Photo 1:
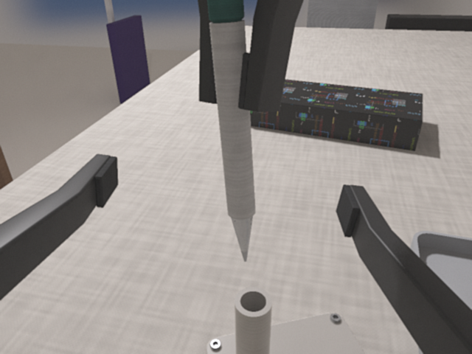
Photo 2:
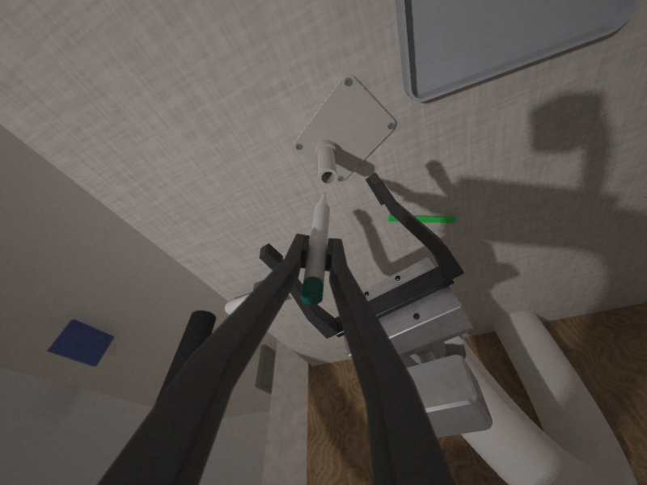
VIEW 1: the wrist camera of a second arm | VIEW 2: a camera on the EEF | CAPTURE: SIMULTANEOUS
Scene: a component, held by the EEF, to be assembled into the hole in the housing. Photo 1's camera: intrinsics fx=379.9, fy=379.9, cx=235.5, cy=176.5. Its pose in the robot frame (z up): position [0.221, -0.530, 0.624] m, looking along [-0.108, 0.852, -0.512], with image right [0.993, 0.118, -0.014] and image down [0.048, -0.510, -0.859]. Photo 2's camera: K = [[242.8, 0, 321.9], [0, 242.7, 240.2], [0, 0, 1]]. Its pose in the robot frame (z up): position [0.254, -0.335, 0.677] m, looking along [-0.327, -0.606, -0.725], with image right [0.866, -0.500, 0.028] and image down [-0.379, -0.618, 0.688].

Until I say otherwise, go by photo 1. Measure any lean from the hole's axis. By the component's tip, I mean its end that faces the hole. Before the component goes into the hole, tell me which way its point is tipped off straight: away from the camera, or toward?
Toward
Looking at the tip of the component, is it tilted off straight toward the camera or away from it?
Toward
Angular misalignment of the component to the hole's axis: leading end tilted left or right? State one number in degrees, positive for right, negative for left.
3.5
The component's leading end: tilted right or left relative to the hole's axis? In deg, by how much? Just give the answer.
right, 3.5°
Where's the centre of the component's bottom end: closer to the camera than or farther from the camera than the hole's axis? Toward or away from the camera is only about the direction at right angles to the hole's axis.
farther
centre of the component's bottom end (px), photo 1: (245, 260)
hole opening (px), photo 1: (253, 301)
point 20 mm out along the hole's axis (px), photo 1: (253, 264)
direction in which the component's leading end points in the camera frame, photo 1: [0.07, 0.90, 0.44]
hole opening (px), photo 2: (328, 177)
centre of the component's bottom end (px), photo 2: (324, 192)
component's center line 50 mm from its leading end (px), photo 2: (319, 236)
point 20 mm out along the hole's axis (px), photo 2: (329, 191)
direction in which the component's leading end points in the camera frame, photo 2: [0.07, -0.66, 0.75]
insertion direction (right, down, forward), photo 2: [-0.03, -0.69, 0.72]
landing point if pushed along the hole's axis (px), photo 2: (323, 178)
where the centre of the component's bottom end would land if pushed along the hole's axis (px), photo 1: (245, 298)
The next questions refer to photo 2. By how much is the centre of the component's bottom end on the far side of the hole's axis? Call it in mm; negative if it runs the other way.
0.3
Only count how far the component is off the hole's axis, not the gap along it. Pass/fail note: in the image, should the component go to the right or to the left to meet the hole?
To the right
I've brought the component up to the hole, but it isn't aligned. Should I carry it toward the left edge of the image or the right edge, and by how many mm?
The right edge, 3.5 mm
